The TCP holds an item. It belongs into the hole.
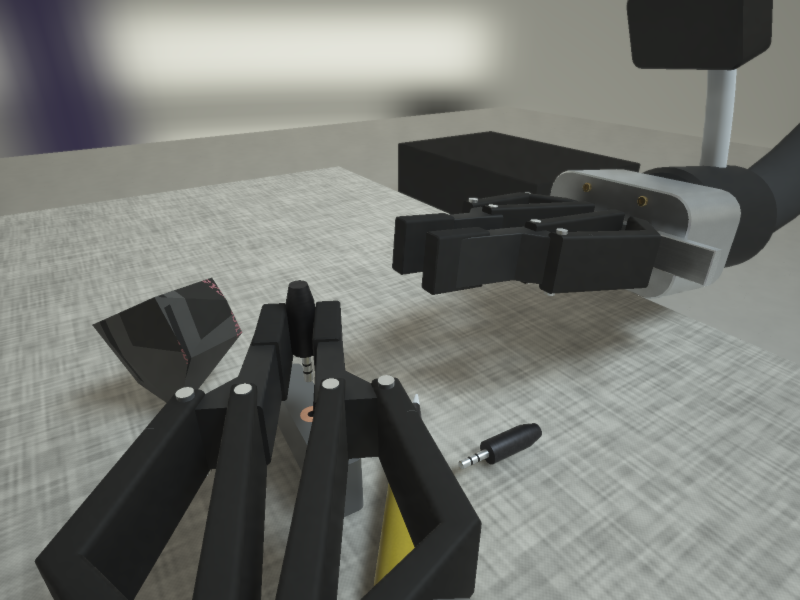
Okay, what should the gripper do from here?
It's lined up and straight, so guide it straight in.
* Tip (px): (308, 380)
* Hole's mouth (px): (312, 413)
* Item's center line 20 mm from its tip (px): (303, 336)
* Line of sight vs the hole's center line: 50°

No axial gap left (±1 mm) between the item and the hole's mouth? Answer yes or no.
No
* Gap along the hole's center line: 16.6 mm
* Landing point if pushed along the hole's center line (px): (312, 413)
